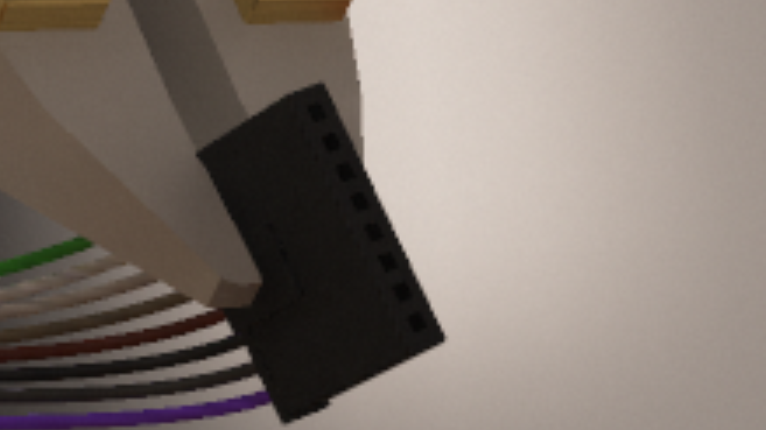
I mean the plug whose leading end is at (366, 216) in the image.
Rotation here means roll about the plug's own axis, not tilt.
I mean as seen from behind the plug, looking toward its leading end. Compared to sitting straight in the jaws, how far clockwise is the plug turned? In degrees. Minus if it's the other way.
13.7
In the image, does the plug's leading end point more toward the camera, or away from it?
Toward
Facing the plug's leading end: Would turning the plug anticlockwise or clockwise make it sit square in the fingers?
Clockwise
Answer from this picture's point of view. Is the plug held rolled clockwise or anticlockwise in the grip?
Anticlockwise
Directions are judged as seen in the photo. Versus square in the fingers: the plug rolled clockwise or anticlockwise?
Anticlockwise
